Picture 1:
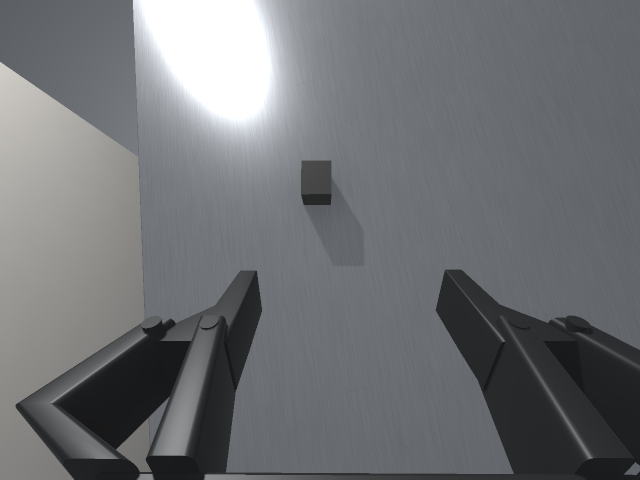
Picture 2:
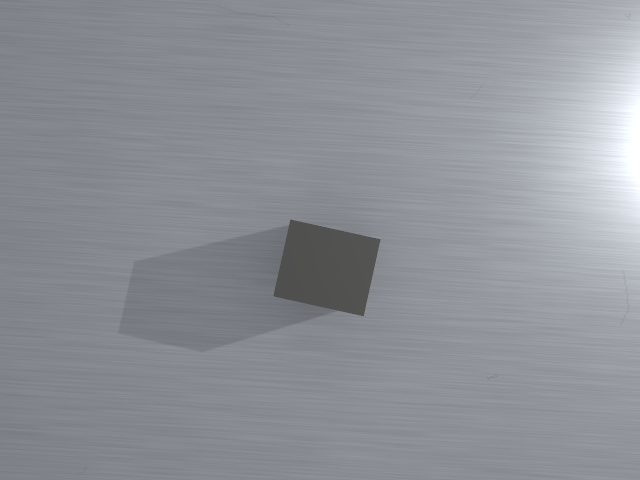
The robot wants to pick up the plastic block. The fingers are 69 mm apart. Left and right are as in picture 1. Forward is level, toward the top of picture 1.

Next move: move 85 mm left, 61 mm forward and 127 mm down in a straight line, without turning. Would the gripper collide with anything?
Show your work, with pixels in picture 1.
Path of the gripper's tip: (349, 291) to (240, 219)
Height above the table: 151 mm to 24 mm
Nothing is in the way.
Answer: No.
